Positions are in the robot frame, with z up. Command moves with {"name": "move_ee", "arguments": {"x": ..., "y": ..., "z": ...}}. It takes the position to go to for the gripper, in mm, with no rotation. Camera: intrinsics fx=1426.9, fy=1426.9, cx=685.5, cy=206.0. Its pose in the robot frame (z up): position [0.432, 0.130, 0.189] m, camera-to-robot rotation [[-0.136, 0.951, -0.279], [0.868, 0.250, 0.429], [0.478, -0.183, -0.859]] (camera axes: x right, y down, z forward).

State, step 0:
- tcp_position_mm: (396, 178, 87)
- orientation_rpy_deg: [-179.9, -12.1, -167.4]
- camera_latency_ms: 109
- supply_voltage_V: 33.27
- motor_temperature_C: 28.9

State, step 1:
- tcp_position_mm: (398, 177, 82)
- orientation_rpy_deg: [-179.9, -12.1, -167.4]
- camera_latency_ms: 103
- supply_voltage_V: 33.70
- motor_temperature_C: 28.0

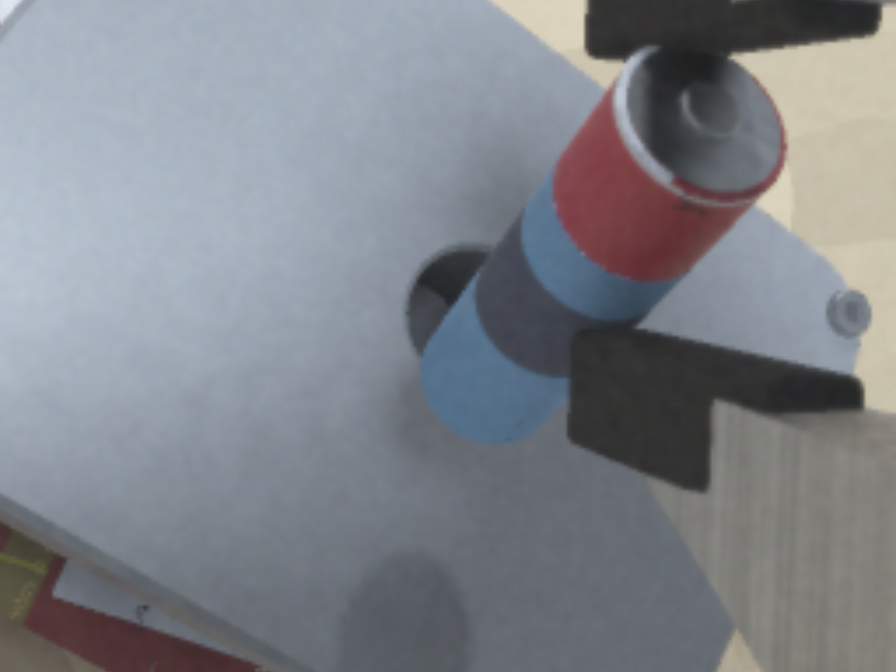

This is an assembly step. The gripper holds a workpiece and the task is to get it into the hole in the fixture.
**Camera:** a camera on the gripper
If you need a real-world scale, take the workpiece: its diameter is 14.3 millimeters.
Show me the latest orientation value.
[-179.9, -12.1, -167.4]

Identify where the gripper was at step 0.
(396, 178, 87)

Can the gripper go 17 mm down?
{"name": "move_ee", "arguments": {"x": 398, "y": 177, "z": 65}}
